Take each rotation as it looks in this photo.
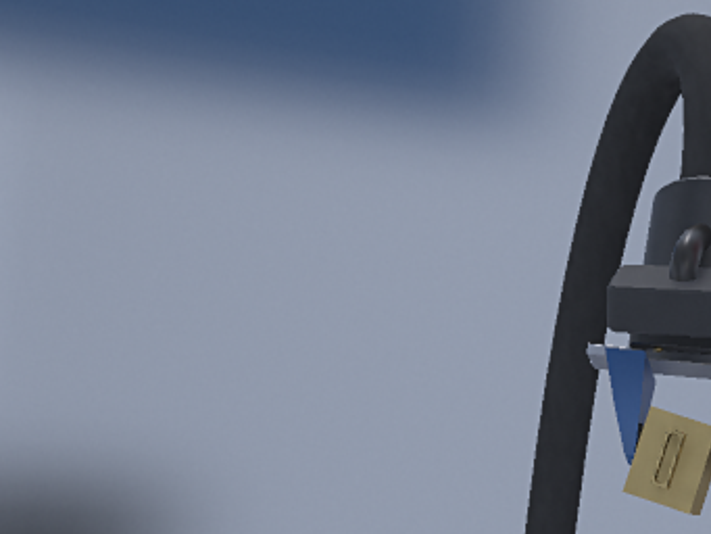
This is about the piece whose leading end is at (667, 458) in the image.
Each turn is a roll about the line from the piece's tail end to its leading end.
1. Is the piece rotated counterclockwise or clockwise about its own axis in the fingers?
Clockwise
